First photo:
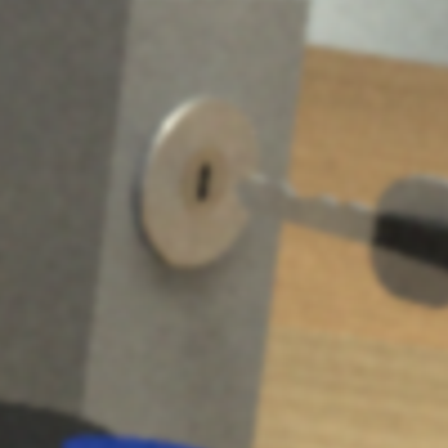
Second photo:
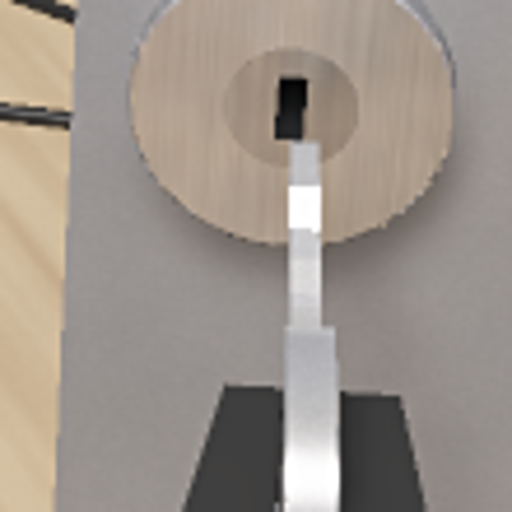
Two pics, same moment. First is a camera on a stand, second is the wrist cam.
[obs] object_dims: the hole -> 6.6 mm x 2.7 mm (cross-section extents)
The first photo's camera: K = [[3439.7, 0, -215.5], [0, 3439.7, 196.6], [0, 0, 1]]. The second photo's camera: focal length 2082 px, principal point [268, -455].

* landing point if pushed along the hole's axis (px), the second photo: [306, 107]
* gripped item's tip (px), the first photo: [239, 188]
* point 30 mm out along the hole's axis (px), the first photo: [339, 215]
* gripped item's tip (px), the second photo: [304, 151]

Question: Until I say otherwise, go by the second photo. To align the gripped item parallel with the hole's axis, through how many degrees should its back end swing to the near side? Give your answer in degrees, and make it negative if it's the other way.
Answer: +2

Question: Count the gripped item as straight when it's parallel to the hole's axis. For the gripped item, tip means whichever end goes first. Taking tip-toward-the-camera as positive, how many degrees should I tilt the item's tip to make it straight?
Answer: -2 degrees
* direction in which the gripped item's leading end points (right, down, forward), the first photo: [-0.69, -0.22, 0.69]
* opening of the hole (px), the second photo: [291, 108]
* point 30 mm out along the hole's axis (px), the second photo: [274, 327]
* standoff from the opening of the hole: 7 mm

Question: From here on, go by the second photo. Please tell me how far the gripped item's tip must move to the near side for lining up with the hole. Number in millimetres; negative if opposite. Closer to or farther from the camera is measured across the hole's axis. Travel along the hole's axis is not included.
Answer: 0
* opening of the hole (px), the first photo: [203, 182]

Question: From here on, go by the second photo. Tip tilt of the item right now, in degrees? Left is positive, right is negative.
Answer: +2°
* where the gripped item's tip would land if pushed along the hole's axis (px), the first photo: [209, 180]
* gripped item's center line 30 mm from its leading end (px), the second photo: [305, 400]
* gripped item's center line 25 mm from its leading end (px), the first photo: [357, 221]

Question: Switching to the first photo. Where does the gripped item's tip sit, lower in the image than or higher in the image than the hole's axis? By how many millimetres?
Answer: higher, 1 mm

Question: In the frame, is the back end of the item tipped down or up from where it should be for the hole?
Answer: down

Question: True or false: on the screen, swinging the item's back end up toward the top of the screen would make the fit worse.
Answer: False

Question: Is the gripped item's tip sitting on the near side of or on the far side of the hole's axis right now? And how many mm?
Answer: far side, 1 mm
